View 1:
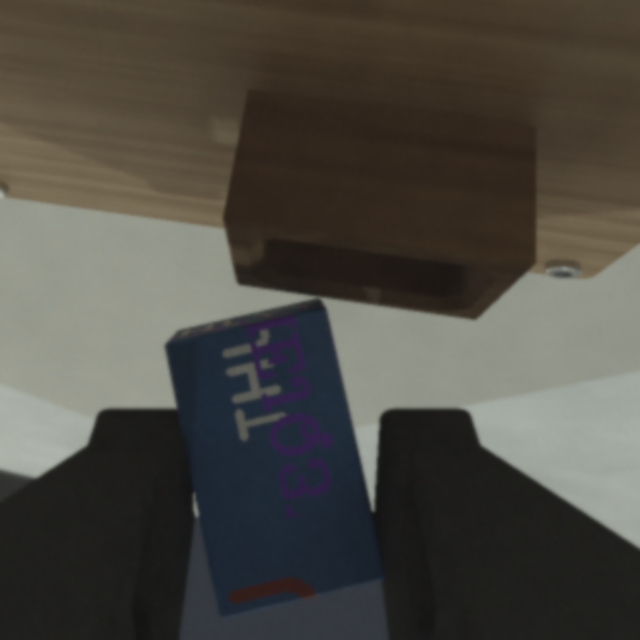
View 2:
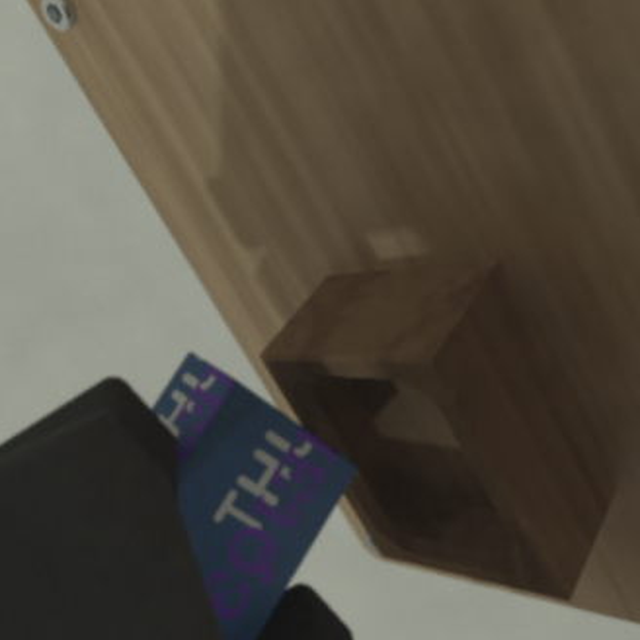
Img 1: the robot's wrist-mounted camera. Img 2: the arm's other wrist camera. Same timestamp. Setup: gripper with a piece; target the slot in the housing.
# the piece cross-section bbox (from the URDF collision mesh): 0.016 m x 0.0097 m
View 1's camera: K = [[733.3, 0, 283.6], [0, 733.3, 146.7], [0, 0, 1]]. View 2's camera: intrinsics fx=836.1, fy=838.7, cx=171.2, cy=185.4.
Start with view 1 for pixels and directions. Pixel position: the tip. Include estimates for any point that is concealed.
(246, 319)

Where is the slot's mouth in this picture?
(364, 278)

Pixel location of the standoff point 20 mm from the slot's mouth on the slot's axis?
(341, 506)

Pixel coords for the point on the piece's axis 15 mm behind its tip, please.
(278, 468)

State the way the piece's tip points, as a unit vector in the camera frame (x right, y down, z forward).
[-0.22, -0.97, 0.10]

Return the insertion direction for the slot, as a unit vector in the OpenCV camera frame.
[0.15, -0.89, 0.43]

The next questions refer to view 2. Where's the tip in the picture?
(273, 407)

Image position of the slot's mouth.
(402, 473)

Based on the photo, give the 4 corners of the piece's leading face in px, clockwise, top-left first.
(187, 348), (235, 379), (362, 469), (303, 431)

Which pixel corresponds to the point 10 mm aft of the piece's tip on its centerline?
(212, 504)

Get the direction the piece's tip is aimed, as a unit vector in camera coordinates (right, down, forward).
[0.56, -0.81, 0.17]

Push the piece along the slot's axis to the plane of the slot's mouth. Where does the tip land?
(298, 376)

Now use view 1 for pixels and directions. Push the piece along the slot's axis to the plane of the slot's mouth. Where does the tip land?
(253, 278)

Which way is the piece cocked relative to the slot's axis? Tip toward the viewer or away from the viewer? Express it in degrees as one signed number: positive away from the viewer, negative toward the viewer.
-20

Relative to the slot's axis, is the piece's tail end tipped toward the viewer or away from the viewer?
Away

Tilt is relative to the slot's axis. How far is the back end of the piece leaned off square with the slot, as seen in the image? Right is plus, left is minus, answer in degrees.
21°

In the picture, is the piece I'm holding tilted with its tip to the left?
Yes

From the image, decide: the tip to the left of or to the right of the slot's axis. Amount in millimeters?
11.0 mm left

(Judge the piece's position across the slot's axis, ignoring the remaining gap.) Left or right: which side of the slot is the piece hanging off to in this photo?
left

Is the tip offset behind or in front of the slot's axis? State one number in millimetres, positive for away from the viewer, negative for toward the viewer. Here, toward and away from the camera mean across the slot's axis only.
6.1

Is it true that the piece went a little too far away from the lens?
Yes

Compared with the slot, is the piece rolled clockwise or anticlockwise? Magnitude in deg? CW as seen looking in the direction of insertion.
0°
